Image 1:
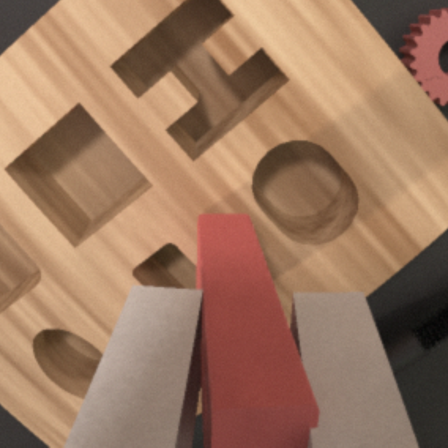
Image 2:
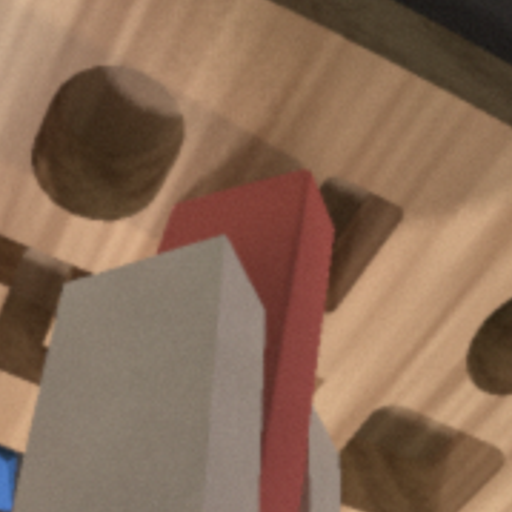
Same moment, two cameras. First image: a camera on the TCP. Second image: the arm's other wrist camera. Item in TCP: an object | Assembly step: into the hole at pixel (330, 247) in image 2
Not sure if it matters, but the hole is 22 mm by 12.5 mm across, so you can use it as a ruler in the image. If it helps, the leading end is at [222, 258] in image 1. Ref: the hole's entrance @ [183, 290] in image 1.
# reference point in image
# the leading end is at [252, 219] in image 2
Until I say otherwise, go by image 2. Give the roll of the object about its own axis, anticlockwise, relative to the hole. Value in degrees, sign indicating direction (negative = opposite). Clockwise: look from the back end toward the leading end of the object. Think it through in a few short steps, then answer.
Across its leading end, its midline runs from [185, 237] to [323, 201]
Matched to the hole, that would run from [220, 271] to [287, 163]
So it's rolled about 42° clockwise
Final answer: -42
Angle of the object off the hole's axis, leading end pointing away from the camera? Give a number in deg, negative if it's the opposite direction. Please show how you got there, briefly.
If it were straight, the object would be seen about 34° from end-on
It's seen about 33° from end-on
Its back end leans 34 - 33 = 1° nearer to the camera, so its leading end points further from the camera
Final answer: 1
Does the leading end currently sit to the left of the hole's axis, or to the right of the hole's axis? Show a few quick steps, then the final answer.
Leading end at [252, 219], hole at [330, 247]
Gap along the axis ≈ 0.8 mm
Pushed straight in, it lands at [253, 216]
Its miss has a component of 80.0 px to the left
Scale that way ≈ 7.11 px/mm
Offset = 80.0 / 7.11 = 11.3 mm
Final answer: Left
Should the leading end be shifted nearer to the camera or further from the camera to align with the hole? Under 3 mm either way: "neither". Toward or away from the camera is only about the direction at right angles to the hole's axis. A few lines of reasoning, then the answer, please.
Image 2: leading end at [252, 219], hole at [330, 247]
Image 1: leading end at [222, 258], hole at [183, 290]
Let g be the gap along the axis, d the offset away from image 2's camera, and s the offset to the right in image 2
s ≈ -11.3 mm
In image 2 it looks -3.6 mm out along the axis: 0.58 g + 0.81 d + 0.05 s = -3.6
In image 1 it looks 7.7 mm across the axis (right is positive): -0.94 d - 0.33 s = 7.7
Solving: g = 0.7 mm, d = -4.2 mm
Final answer: Further
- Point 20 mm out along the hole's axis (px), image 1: [178, 336]
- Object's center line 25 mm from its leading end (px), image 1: [231, 310]
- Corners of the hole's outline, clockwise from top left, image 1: [128, 272], [170, 239], [237, 307], [195, 336]
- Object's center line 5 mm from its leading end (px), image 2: [248, 239]
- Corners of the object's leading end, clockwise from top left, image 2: [169, 205], [309, 167], [336, 234], [200, 268]
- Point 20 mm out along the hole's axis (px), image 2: [327, 338]
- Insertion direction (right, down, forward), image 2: [0.05, -0.70, 0.71]
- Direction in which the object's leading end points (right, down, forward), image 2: [0.10, -0.67, 0.73]
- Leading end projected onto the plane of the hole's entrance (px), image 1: [222, 257]
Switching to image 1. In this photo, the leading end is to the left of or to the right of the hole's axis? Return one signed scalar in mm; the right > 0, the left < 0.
8.3
